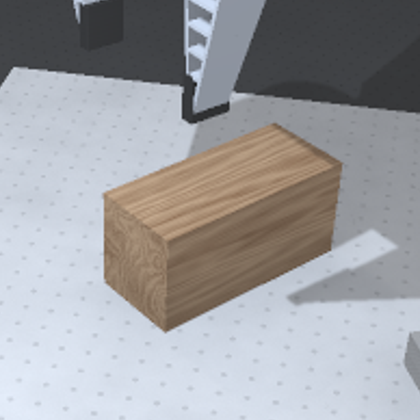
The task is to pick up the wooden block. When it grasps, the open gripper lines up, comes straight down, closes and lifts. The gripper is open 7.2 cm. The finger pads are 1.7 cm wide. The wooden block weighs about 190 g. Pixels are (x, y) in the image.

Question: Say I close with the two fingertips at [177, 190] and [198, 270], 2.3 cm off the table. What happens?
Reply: A finger hits the wooden block on the way in.
